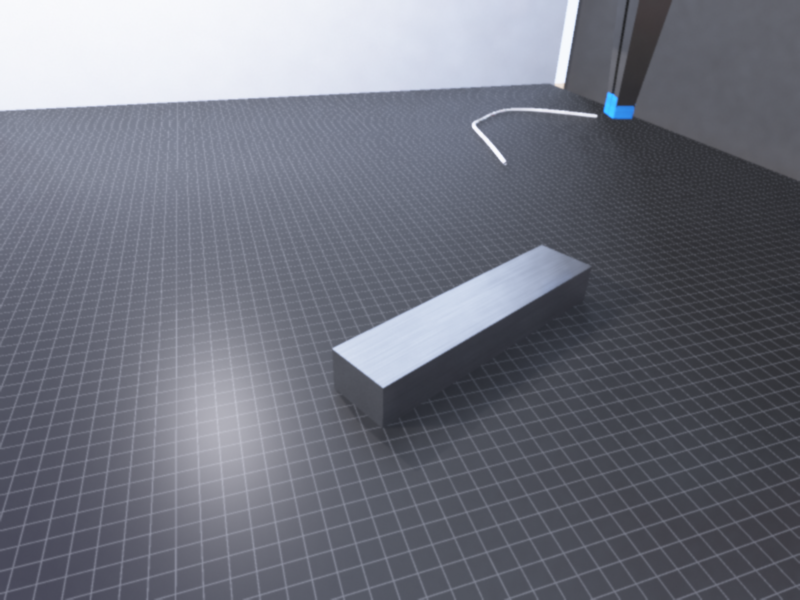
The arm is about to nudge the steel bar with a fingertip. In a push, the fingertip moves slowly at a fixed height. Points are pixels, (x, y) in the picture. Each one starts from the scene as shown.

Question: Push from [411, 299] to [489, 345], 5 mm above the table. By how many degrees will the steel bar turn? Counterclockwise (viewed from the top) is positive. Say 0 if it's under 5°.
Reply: 25

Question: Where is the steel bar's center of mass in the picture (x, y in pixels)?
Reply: [475, 320]

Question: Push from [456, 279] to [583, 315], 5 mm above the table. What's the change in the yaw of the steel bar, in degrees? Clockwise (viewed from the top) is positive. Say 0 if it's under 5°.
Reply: 32

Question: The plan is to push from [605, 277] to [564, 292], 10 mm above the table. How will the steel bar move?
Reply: It slides along with almost no turn.

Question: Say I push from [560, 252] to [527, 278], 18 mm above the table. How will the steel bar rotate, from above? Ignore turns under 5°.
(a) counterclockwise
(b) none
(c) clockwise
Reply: b

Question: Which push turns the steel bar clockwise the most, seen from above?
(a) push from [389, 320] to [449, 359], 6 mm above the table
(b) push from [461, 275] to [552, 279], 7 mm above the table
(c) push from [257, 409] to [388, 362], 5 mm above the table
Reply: (b)

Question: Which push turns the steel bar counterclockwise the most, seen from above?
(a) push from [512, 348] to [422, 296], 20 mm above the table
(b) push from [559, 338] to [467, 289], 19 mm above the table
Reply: (b)

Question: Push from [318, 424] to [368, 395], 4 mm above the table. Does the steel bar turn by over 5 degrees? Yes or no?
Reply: No
